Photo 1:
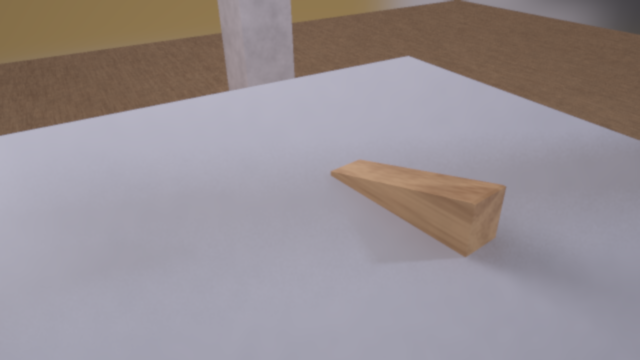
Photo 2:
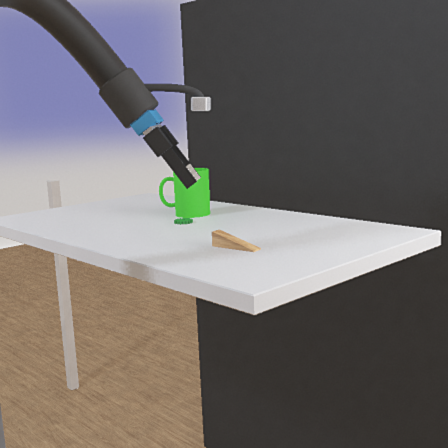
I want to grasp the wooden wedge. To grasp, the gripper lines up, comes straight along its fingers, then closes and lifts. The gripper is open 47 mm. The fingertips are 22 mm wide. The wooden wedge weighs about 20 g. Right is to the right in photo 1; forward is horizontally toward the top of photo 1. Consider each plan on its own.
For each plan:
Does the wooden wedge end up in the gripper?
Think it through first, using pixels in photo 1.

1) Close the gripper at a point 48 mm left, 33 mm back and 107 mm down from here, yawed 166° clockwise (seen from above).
Open fingertips: (483, 242) and (460, 182)
Their height above the table: 18 mm
Way in: a finger hits the wooden wedge at (432, 178).
Answer: No

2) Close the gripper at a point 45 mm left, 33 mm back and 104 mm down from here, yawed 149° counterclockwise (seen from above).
Open fingertips: (447, 226) and (507, 185)
Their height above the table: 20 mm
Way in: clear.
The fingers overlap it by 11 mm from their tips.
Width at the pads: 23 mm
Once gripped, the pads press on it head-on.
Weight: about 20 g
Center of mass: (424, 197)
The pads can hold that.
Answer: Yes

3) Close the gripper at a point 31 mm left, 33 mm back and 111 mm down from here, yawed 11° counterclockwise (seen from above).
Open fingertips: (520, 249) and (496, 189)
Their height above the table: 13 mm
Way in: clear.
The fingers overlap it by 11 mm from their tips.
They only catch its edge, so the first finger pushes it aside.
Answer: No

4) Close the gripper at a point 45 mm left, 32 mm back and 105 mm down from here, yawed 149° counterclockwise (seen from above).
Open fingertips: (445, 225) and (505, 185)
Their height above the table: 20 mm
Way in: clear.
The fingers overlap it by 12 mm from their tips.
Width at the pads: 22 mm
Once gripped, the pads press on it head-on.
Weight: about 20 g
Center of mass: (424, 197)
The pads can hold that.
Answer: Yes

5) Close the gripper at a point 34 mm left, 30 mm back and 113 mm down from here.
Open fingertips: (498, 248) and (497, 190)
Their height above the table: 11 mm
Way in: clear.
The fingers overlap it by 14 mm from their tips.
They only catch its edge, so the first finger pushes it aside.
Answer: No

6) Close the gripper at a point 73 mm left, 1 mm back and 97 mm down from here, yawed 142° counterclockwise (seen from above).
Open fingertips: (368, 170) and (438, 143)
Their height above the table: 28 mm
Way in: clear.
Between the pads: nothing. They close 9 mm short of it.
Answer: No
